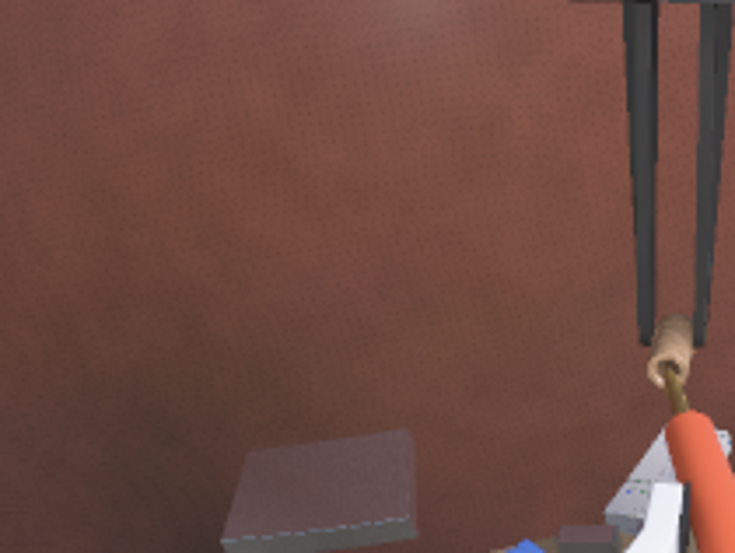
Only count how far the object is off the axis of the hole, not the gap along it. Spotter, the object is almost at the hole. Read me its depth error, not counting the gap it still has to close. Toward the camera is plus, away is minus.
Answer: +10.9 mm
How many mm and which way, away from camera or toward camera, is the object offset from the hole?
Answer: 10.9 mm toward the camera.
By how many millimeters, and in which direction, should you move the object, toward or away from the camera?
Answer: 10.9 mm away from the camera
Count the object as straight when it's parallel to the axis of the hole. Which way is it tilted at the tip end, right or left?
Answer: left
